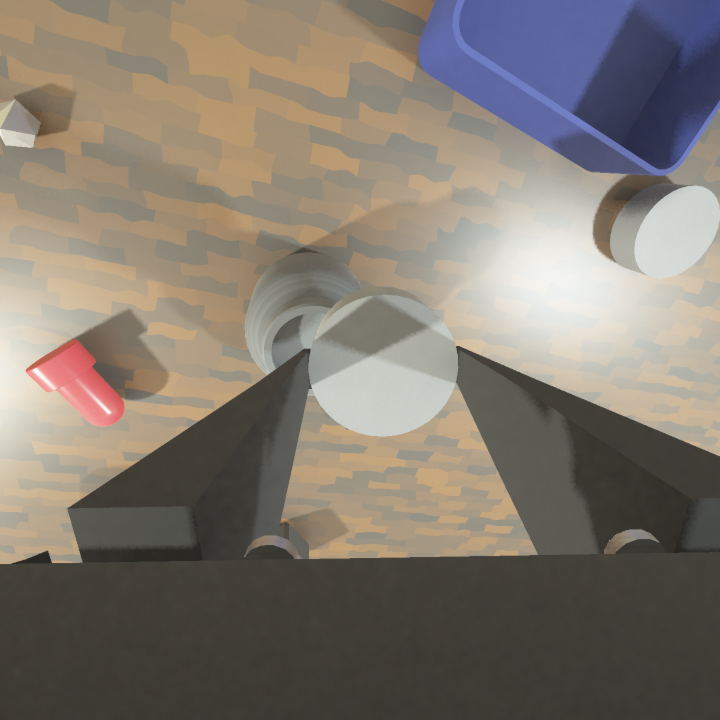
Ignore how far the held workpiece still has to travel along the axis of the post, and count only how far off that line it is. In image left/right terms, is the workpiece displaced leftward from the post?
No
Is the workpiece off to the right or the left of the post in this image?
The right
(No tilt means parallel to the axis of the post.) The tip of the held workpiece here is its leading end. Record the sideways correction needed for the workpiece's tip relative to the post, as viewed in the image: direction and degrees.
Left, 6°
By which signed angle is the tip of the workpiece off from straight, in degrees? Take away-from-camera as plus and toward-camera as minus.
+10°
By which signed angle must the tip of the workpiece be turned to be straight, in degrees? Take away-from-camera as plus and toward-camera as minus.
-10°
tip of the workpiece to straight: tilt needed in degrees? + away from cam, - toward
-10°
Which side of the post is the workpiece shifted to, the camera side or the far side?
The camera side, 8.1 mm.
